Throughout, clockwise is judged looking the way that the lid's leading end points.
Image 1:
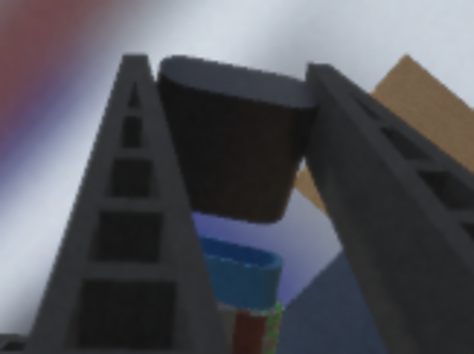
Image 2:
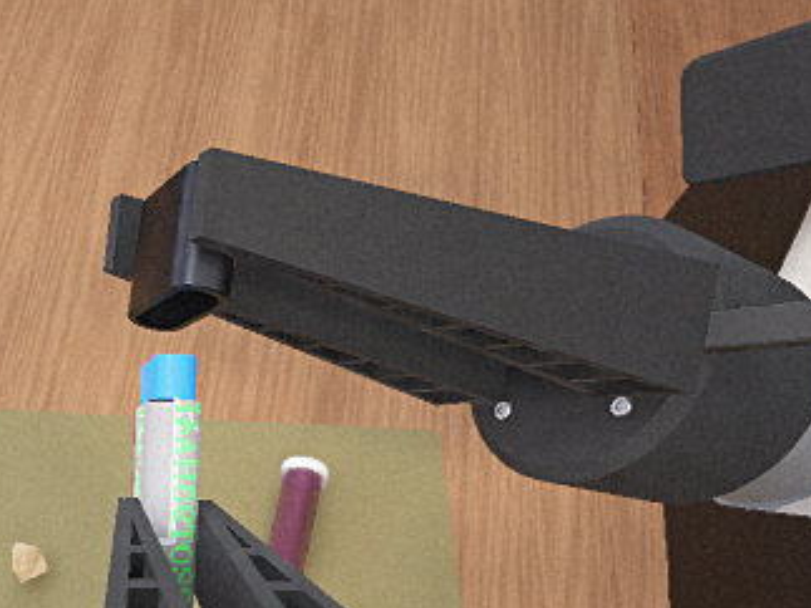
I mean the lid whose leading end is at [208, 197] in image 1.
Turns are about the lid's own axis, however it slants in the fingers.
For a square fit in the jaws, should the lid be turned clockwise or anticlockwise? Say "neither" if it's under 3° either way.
Anticlockwise

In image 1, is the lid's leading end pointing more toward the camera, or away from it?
Away
